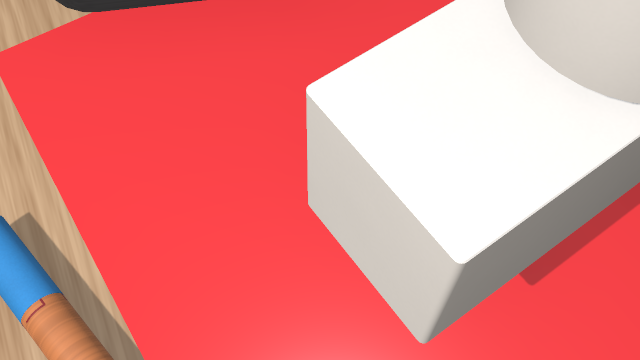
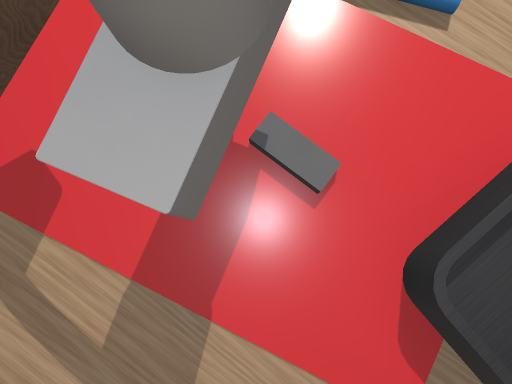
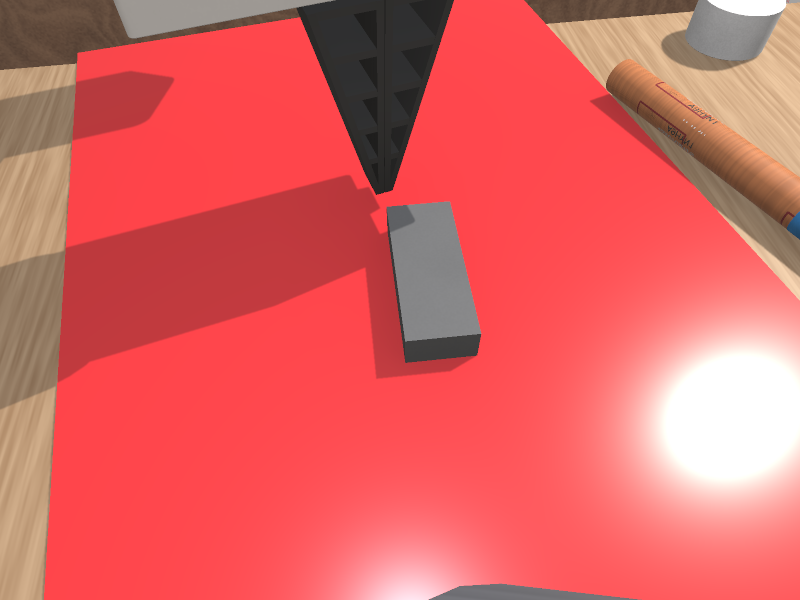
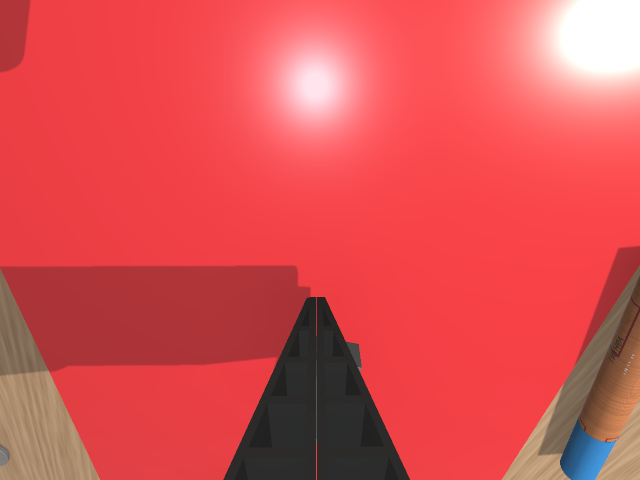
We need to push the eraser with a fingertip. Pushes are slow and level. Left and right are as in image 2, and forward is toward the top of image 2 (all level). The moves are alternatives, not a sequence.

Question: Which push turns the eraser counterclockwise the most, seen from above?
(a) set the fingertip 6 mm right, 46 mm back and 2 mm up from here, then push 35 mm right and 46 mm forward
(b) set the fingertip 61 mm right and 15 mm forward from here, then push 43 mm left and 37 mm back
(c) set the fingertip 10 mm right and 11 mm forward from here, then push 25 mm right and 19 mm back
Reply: (b)
